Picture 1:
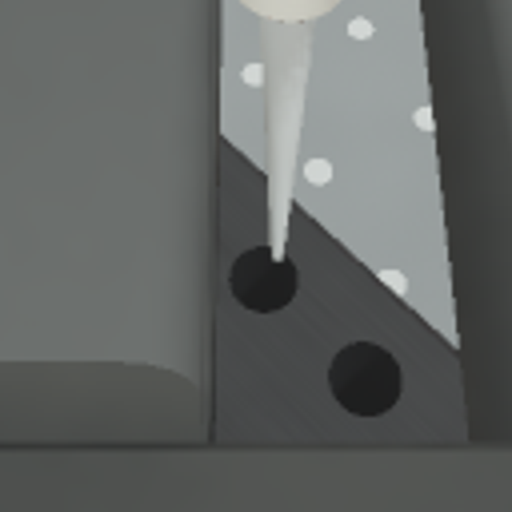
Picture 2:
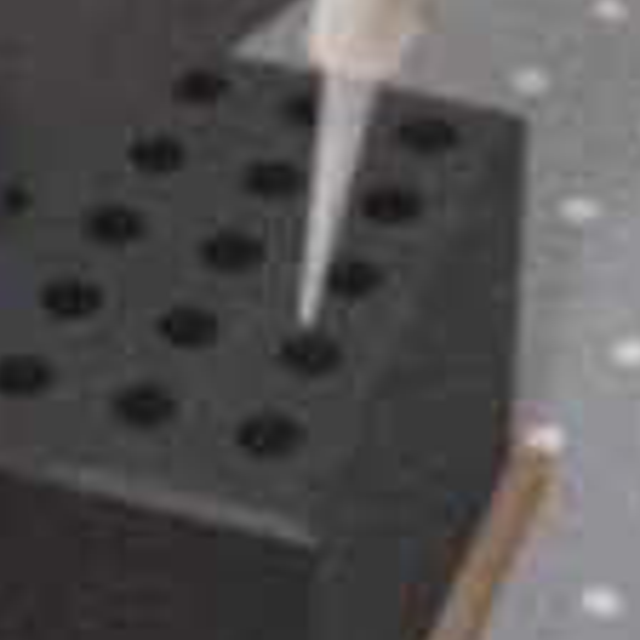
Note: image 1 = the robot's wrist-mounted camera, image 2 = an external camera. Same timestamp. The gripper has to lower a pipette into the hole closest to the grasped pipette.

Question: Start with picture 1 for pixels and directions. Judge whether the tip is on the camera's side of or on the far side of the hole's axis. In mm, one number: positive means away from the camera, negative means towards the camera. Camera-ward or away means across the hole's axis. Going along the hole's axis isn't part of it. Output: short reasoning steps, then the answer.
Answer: Picture 1: tip at (277, 255), hole at (263, 278)
Picture 2: tip at (306, 319), hole at (311, 355)
Let g be the gap along the axis, d the offset away from picture 1's camera, and s the offset to the right in picture 1
s ≈ 1.5 mm
In picture 1 it looks 2.4 mm out along the axis: 0.52 g + 0.86 d - 0.01 s = 2.4
In picture 2 it looks 4.4 mm out along the axis: 0.77 g + 0.27 d - 0.57 s = 4.4
Solving: g = 7.4 mm, d = -1.7 mm
=> -1.7
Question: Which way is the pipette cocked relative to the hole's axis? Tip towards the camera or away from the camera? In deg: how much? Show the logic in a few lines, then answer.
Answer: If it were straight, the pipette would be seen about 32° from end-on
It's seen about 41° from end-on
Its top leans 41 - 32 = 9° away from the camera, so its tip points towards the camera
=> towards, 9 degrees
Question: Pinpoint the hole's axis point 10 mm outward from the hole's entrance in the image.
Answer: (264, 228)
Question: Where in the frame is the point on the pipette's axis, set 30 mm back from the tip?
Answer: (285, 52)
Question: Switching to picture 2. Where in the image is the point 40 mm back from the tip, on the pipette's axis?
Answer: (357, 47)
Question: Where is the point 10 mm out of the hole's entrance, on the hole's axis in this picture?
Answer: (312, 291)
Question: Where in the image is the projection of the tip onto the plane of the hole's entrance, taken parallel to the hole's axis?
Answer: (305, 365)
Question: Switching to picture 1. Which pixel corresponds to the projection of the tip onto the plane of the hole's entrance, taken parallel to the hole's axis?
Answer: (275, 291)
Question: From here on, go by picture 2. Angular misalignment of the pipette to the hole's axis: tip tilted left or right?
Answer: left
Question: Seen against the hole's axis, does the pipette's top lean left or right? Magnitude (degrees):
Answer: right, 8 degrees
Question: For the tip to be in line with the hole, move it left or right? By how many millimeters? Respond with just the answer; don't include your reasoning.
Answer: right, 0.7 mm
